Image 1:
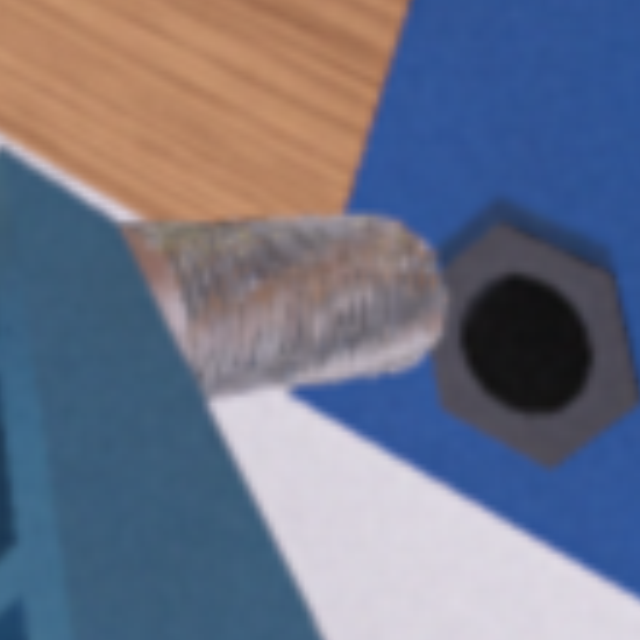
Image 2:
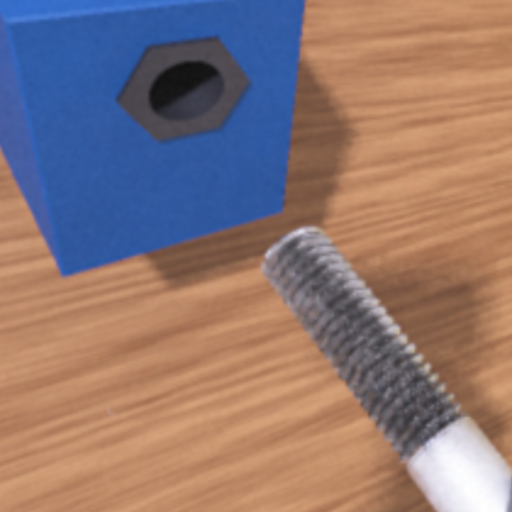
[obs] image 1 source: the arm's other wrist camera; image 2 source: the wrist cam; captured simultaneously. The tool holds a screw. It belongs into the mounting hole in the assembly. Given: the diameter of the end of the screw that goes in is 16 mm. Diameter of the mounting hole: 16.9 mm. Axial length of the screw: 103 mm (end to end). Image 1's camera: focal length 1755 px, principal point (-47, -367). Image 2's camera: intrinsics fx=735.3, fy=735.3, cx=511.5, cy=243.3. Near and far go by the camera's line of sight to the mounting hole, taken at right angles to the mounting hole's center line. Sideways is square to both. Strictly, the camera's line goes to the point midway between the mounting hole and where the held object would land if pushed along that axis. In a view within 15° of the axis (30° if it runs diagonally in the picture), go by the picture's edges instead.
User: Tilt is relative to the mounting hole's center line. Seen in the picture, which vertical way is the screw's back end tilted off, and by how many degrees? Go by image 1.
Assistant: Up, 5.3°
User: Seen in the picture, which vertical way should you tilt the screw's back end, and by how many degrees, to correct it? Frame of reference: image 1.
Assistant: Down, 5.3°
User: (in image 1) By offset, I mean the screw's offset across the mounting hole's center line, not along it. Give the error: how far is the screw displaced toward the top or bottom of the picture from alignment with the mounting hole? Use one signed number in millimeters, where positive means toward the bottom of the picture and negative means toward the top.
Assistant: -11 mm
